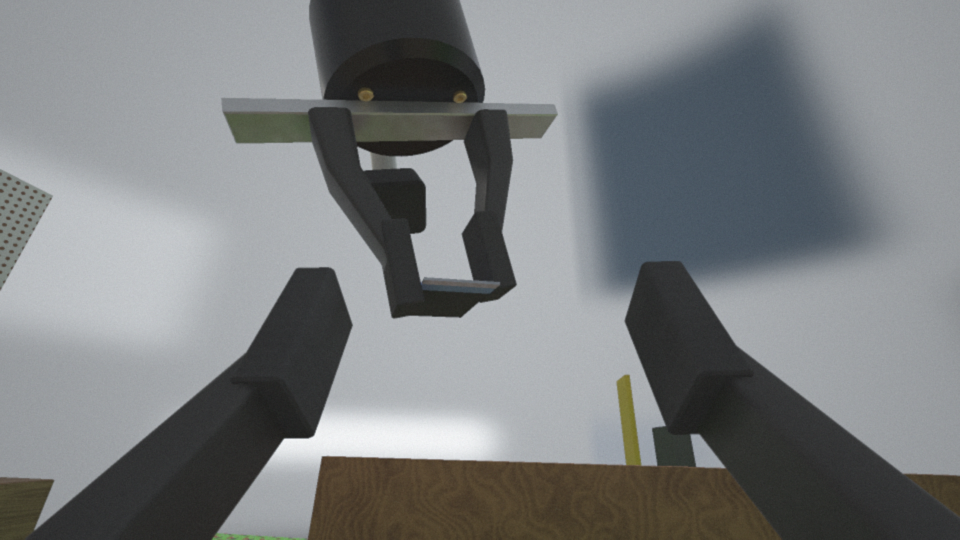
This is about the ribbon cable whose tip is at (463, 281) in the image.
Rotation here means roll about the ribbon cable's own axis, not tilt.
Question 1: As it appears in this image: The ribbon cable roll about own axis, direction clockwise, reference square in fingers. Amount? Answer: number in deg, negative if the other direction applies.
13
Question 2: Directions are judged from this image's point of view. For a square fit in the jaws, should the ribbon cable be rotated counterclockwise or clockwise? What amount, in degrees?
counterclockwise, 13 degrees
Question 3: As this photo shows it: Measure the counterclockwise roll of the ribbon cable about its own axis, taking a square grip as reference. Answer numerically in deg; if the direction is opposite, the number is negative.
-13
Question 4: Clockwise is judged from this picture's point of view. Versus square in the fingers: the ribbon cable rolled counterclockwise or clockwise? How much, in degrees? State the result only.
clockwise, 13 degrees
